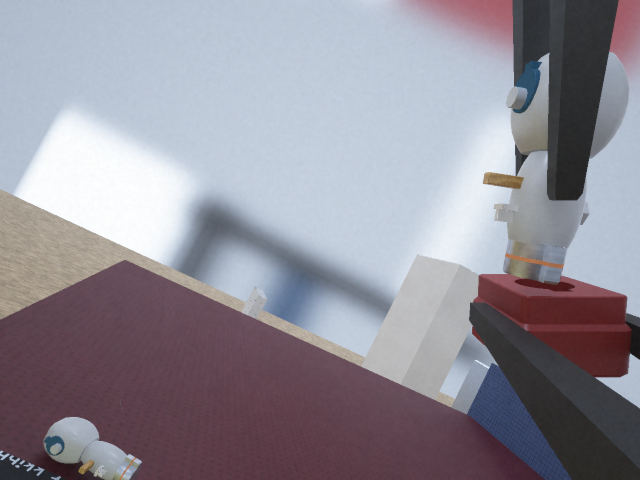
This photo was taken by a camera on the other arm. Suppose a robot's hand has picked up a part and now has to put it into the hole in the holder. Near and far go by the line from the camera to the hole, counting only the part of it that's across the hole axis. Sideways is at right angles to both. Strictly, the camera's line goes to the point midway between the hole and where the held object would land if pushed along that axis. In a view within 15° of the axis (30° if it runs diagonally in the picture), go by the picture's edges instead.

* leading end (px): (530, 276)
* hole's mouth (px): (543, 283)
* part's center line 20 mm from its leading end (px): (544, 209)
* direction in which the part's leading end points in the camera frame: [-0.15, 0.98, 0.10]
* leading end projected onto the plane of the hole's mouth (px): (529, 293)
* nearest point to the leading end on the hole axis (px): (544, 268)
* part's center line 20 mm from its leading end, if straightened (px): (533, 208)

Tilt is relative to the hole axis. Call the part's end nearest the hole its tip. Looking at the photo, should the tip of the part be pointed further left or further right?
It should be pointed further right.

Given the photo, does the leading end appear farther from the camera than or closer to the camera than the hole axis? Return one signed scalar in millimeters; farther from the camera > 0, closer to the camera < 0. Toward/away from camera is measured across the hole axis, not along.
-17.6

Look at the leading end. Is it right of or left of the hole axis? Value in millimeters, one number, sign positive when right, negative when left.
-3.8

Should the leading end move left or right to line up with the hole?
right
